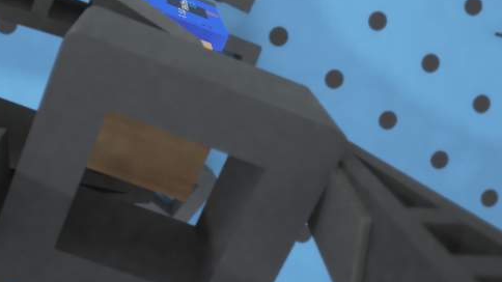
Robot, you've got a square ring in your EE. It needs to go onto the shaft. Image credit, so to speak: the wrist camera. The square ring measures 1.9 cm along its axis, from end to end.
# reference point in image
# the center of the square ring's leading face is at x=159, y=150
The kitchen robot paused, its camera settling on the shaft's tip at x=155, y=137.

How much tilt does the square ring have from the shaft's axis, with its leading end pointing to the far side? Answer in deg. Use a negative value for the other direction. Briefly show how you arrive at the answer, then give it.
Leading end at x=159, y=150
10 mm back along its center line: x=158, y=178
If it were straight, that would be at x=158, y=178
The difference has a component of 0.2 px to the near side
At about 5.33 px/mm, that's 0.2 / 5.33 = 0.0 mm
Its rear end leans asin(0.0 / 10) = 0° that way
So: 0

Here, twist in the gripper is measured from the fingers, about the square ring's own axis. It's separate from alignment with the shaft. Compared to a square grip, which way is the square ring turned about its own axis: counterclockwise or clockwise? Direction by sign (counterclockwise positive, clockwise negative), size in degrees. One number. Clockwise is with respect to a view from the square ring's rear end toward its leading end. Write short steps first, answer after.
Across its leading end, its midline runs from x=48, y=110 to x=265, y=189
Square in the fingers, that would run from x=42, y=146 to x=275, y=154
So it's rolled about 20° clockwise
So: -20

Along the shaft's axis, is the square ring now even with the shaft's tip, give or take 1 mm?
No

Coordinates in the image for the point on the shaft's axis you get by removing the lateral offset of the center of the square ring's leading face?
x=154, y=148

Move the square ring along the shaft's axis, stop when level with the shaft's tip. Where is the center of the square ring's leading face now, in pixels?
x=159, y=138
